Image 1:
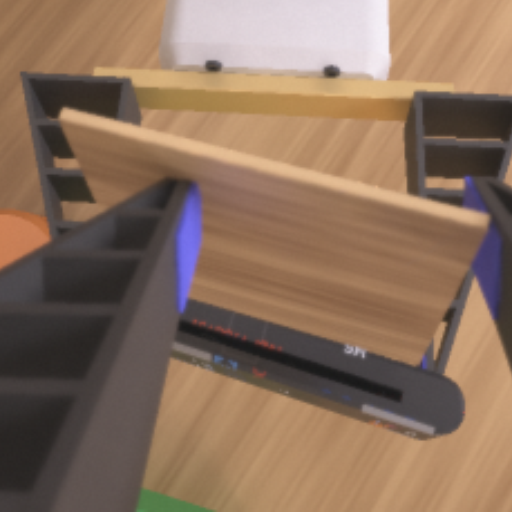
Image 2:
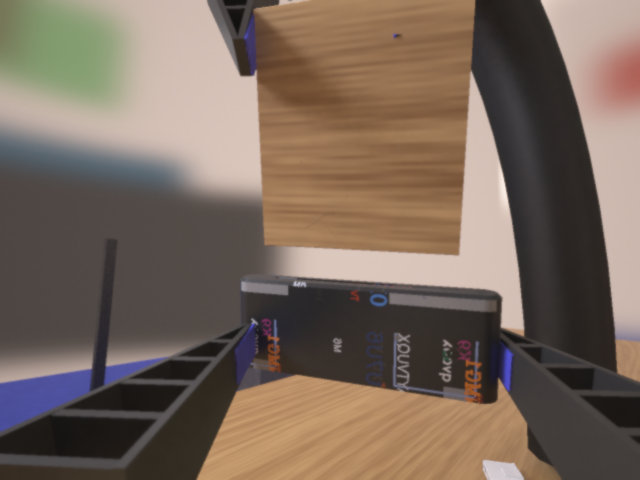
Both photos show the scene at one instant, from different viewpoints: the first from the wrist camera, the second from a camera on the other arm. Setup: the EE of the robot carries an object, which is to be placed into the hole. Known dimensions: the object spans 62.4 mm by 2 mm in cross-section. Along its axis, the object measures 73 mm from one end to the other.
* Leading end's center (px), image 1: (271,317)
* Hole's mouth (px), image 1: (261,351)
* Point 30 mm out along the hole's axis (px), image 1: (254,330)
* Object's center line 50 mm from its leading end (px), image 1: (266,227)
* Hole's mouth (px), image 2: (361,283)
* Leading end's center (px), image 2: (354,249)
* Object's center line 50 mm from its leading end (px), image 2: (355,82)
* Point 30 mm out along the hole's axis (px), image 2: (362,193)
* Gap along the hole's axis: 12 mm
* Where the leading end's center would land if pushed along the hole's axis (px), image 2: (354,286)
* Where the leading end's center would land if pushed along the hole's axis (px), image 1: (273,326)
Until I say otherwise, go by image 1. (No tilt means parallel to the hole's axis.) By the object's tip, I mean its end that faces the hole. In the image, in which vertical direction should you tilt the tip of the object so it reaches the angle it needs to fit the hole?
Up
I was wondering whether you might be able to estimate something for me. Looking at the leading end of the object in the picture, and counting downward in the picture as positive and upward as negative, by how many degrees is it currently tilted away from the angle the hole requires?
+7°
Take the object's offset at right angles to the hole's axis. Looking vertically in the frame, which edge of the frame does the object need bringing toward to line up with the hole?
The bottom edge
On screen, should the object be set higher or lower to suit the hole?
lower
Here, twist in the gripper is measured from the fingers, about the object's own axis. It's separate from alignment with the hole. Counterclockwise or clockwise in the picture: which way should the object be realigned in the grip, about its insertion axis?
counterclockwise
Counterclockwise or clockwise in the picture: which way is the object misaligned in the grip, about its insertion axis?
clockwise
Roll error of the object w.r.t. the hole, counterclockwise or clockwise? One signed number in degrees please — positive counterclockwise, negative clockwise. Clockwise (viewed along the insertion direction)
1
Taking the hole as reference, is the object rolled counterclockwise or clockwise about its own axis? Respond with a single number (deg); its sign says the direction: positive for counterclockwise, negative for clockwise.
1
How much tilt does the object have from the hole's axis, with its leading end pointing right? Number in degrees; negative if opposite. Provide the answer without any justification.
-1
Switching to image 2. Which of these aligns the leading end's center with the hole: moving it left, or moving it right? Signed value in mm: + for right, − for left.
2
